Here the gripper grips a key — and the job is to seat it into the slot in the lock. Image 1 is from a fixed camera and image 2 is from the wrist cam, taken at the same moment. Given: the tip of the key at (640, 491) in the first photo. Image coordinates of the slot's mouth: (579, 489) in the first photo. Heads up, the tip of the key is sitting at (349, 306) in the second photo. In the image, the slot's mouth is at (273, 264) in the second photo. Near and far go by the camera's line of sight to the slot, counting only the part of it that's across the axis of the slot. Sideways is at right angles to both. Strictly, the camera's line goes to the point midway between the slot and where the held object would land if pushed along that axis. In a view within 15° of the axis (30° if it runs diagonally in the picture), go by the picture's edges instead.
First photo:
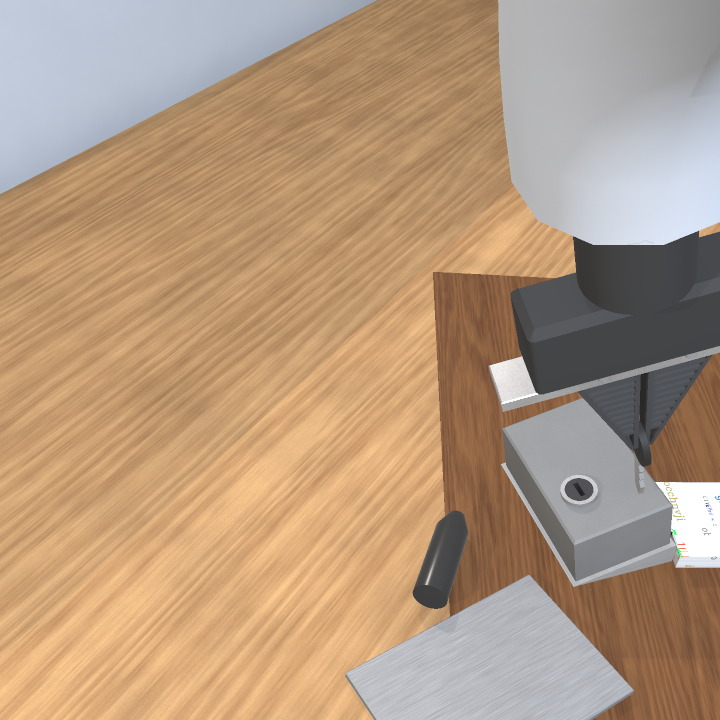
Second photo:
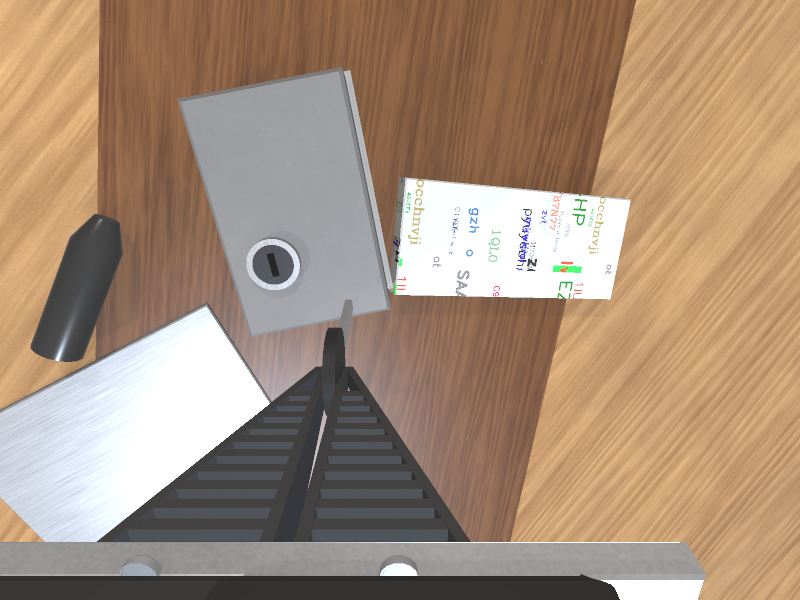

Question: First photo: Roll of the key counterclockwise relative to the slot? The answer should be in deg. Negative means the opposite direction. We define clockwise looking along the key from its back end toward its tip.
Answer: -10

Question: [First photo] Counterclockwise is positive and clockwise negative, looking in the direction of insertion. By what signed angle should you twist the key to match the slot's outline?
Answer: +10°

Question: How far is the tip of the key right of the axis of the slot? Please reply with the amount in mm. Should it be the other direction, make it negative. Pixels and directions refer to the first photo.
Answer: +29

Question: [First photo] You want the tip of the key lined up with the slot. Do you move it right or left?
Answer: Left

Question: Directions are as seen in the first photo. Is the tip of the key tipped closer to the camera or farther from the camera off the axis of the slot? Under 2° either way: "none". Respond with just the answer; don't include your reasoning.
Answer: Farther

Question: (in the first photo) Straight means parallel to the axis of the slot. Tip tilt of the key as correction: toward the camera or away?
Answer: As correction, the tip should be tilted 5° toward the camera.

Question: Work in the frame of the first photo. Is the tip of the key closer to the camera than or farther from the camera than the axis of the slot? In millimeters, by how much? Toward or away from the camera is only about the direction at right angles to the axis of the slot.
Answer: 4 mm closer
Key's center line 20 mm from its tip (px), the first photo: (639, 468)
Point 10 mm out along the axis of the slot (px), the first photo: (578, 477)
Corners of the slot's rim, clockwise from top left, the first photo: (572, 484), (577, 482), (585, 494), (580, 496)
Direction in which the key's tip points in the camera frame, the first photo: [0.23, 0.63, 0.74]
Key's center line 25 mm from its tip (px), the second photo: (341, 340)
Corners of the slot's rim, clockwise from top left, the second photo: (266, 254), (273, 252), (279, 275), (272, 277)
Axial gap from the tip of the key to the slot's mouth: 6 mm
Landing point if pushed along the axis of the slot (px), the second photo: (350, 300)
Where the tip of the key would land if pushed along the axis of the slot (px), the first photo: (639, 499)
